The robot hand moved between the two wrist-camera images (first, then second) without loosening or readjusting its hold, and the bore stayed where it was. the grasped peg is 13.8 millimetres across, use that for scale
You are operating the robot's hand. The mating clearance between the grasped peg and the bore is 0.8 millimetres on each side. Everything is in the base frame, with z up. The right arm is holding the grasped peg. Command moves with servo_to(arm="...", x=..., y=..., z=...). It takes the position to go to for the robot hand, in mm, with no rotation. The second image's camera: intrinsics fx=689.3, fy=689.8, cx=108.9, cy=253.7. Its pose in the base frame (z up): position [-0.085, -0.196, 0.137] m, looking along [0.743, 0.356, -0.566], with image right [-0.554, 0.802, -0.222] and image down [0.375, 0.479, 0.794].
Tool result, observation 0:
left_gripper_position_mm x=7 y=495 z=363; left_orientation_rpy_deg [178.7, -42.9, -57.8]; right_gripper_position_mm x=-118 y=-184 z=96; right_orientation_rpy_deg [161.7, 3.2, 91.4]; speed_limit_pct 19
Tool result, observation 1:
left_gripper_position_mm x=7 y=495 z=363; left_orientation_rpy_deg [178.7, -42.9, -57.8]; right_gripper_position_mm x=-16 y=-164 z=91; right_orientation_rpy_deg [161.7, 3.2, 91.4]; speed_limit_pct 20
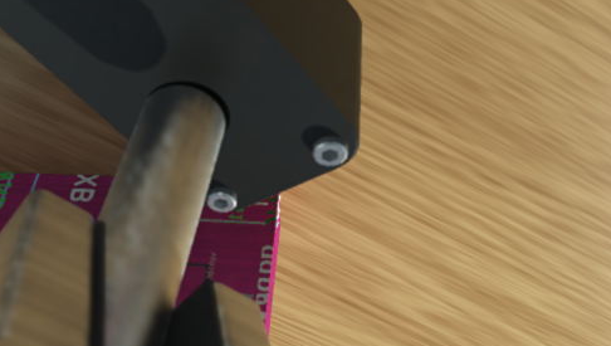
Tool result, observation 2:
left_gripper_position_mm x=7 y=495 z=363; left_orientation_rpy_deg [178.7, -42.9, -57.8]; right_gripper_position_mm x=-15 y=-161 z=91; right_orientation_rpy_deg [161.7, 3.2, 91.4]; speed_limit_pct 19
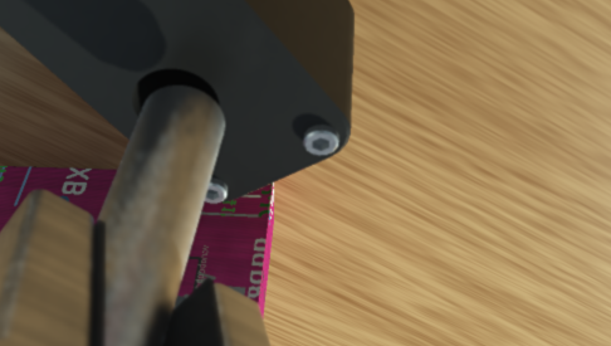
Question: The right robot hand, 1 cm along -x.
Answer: servo_to(arm="right", x=-25, y=-161, z=91)

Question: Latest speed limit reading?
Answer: 19%

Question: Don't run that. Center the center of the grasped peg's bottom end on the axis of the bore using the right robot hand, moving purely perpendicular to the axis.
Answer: servo_to(arm="right", x=-11, y=-161, z=91)
